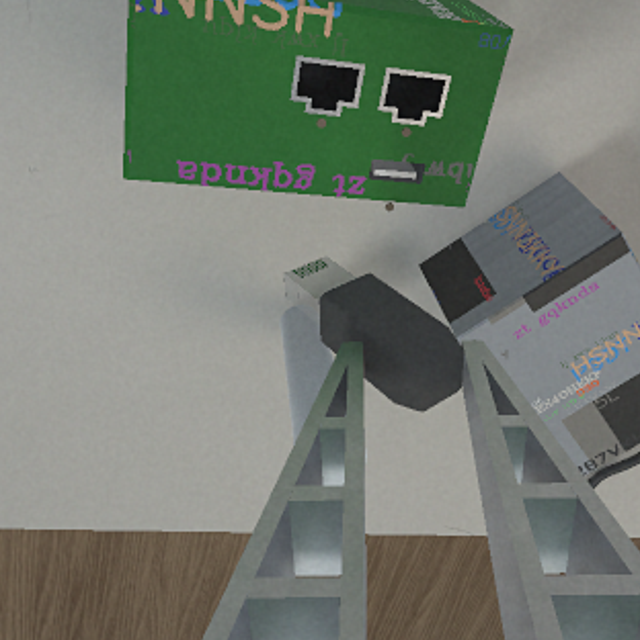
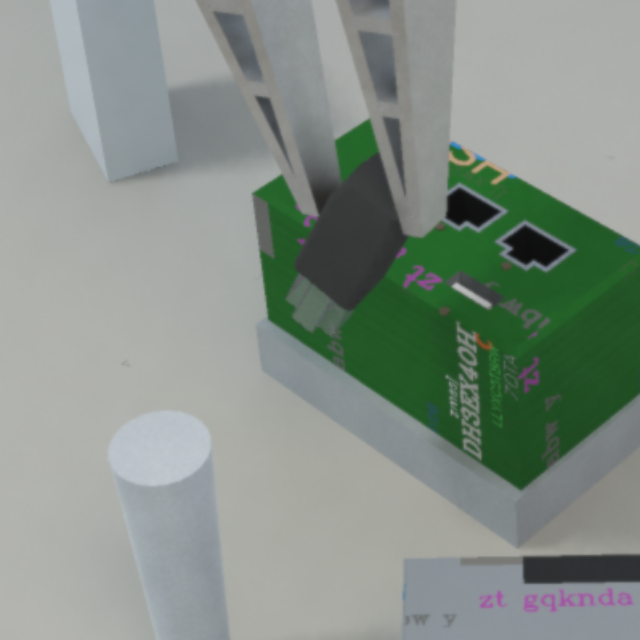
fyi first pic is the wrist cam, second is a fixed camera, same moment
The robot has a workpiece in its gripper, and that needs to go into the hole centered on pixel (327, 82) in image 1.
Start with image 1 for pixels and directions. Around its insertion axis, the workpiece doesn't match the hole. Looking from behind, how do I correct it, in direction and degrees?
Clockwise by 11°
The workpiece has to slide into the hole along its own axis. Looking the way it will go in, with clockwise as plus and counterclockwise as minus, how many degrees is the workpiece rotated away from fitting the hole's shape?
-11°
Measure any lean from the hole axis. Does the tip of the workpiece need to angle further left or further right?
Further right
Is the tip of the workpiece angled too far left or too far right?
Too far left
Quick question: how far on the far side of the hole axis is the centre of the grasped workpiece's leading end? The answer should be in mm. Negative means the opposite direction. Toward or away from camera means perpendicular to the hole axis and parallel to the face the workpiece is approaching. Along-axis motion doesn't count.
40.1
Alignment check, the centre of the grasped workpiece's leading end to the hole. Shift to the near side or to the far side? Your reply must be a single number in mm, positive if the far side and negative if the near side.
-40.1
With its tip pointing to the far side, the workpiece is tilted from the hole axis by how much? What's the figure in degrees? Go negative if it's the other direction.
-10
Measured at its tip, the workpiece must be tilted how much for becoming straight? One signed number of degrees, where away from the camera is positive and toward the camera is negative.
+10°
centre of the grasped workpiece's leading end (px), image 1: (305, 276)
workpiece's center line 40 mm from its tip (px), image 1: (424, 367)
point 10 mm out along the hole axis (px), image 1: (336, 98)
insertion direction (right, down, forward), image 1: [-0.19, -0.51, 0.84]
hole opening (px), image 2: (468, 207)
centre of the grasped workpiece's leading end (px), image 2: (317, 308)
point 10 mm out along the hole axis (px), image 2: (467, 169)
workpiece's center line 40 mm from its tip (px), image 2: (378, 200)
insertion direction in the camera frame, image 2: [0.06, 0.79, 0.61]
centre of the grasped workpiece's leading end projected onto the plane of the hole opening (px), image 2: (318, 318)
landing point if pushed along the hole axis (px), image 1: (303, 269)
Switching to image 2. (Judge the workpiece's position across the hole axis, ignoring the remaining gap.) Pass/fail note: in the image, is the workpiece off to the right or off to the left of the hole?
Off to the left
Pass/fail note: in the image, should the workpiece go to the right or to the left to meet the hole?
To the right
